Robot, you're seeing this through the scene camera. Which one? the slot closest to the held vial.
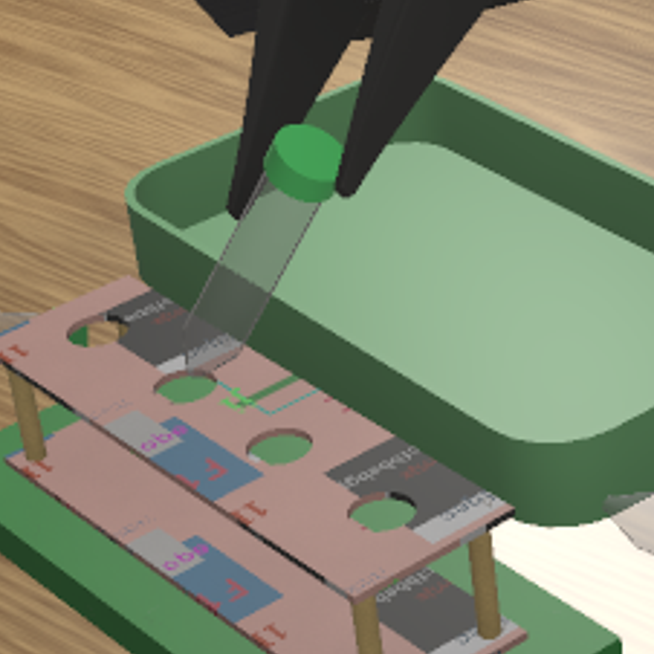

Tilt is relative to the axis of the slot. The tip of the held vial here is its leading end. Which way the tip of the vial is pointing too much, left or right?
It points too much to the left.

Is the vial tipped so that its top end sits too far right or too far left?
right

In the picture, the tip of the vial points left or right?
left

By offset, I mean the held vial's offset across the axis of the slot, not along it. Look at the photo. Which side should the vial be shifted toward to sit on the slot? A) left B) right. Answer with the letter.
A

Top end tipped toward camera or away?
toward

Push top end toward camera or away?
away

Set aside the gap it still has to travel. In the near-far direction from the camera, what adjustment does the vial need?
Move it nearer the camera.

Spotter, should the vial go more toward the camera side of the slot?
Yes

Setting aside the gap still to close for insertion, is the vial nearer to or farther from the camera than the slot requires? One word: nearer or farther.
farther
